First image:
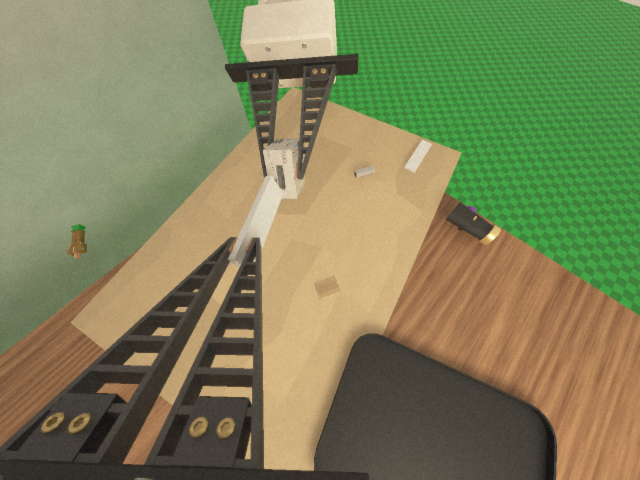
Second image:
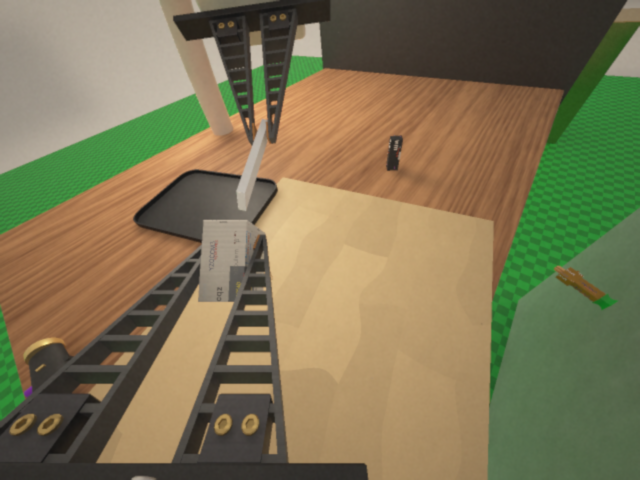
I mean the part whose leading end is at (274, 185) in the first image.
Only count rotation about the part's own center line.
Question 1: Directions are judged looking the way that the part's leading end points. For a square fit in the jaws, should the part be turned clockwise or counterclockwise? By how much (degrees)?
clockwise, 19°

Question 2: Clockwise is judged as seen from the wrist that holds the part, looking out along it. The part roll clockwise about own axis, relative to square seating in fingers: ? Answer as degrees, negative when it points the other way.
-19

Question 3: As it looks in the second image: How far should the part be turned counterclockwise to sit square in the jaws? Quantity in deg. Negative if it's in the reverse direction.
+19
